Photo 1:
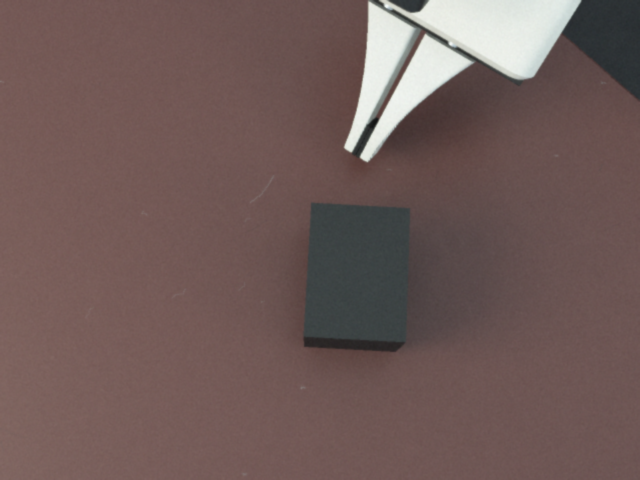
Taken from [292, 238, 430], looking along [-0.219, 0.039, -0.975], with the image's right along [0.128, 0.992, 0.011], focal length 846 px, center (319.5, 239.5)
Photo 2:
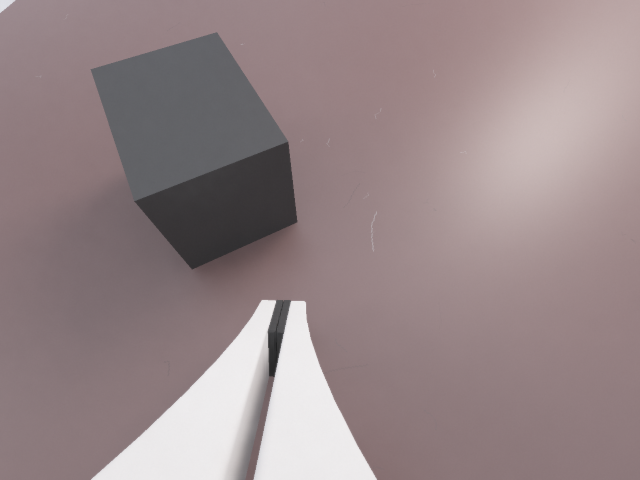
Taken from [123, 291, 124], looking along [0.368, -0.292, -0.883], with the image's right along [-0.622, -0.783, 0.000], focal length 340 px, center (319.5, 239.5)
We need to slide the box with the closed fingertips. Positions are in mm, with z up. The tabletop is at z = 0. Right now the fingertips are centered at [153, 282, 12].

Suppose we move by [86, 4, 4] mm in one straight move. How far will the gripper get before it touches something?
About 33 mm

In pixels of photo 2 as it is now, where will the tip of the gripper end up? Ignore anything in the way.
[153, 161]

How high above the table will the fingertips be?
15 mm

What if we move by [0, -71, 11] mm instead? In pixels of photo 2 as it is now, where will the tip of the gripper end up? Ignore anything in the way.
[438, 193]

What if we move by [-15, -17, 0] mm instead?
[352, 322]

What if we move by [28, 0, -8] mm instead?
[243, 268]
